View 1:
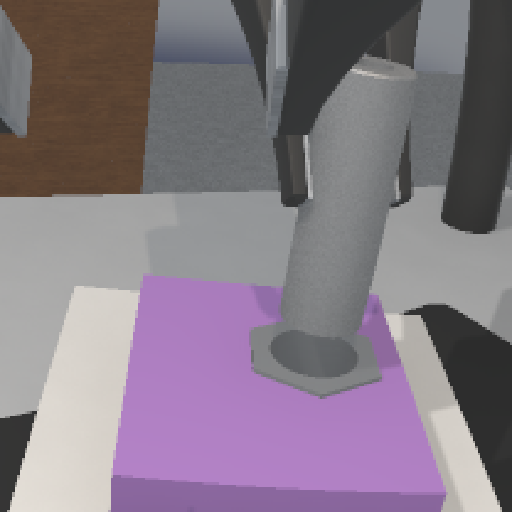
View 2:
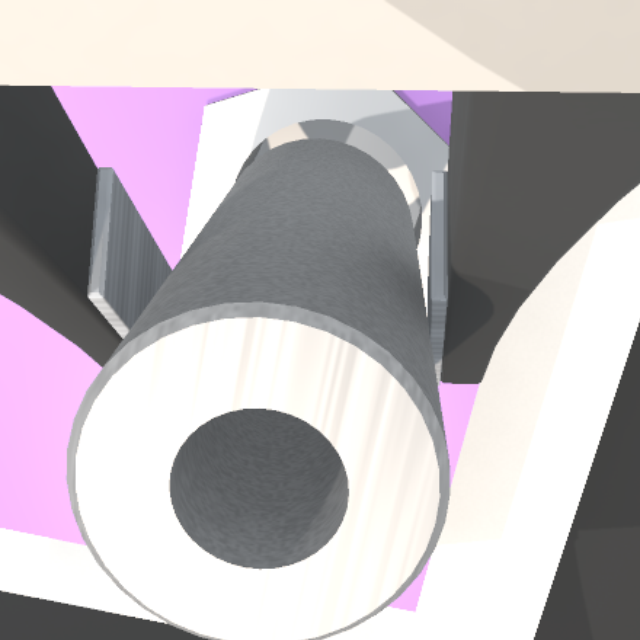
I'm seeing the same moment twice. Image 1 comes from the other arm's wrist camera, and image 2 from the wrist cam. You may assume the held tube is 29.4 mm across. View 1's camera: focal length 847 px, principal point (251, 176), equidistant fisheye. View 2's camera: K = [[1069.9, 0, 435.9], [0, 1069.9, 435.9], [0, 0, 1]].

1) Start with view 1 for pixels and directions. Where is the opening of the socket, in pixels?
(314, 352)

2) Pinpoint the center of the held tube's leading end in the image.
(320, 315)

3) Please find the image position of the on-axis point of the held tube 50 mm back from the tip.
(349, 182)

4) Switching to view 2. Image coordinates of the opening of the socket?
(326, 218)

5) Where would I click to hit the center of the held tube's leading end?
(318, 236)

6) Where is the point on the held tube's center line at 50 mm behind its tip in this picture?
(295, 334)

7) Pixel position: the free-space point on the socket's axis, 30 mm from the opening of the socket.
(309, 261)

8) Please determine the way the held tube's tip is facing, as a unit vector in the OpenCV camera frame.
[-0.05, -0.39, 0.92]

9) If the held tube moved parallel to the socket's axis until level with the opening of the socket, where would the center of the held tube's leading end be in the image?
(326, 216)

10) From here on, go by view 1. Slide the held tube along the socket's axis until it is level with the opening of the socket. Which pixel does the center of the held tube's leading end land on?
(313, 352)

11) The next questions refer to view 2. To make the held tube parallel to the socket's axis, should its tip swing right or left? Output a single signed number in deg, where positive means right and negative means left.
2

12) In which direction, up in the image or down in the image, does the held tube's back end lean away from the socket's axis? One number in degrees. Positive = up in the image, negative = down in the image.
0
